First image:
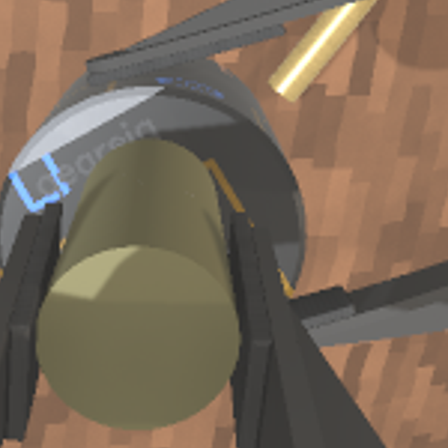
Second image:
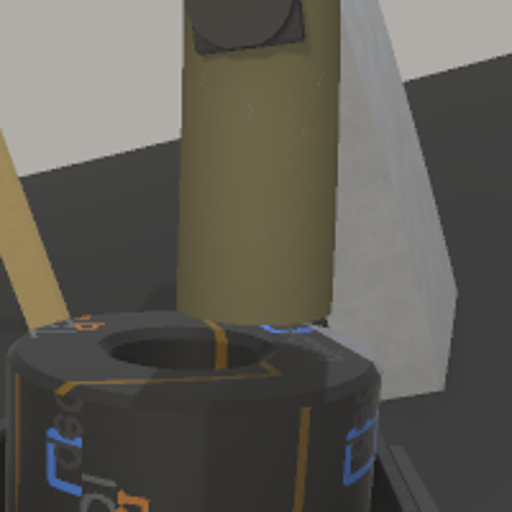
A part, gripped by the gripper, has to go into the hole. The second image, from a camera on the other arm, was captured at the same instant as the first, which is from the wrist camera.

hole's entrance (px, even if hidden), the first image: (147, 248)
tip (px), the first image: (149, 203)
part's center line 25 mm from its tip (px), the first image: (146, 244)
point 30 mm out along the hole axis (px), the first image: (141, 303)
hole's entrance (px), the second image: (186, 346)
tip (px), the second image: (253, 307)
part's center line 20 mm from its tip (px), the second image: (258, 167)
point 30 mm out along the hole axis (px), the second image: (193, 141)
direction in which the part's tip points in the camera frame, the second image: [-0.02, 1.00, -0.03]
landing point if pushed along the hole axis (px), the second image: (251, 353)
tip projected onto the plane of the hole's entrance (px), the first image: (150, 194)
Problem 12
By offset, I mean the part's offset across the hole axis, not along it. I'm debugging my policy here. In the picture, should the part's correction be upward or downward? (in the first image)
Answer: Downward
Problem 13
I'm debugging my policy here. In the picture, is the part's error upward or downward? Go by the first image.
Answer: Upward
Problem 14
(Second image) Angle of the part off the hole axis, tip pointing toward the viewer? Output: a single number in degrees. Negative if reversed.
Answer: 0
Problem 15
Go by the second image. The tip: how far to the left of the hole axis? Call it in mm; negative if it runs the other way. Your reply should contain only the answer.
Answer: -9.4
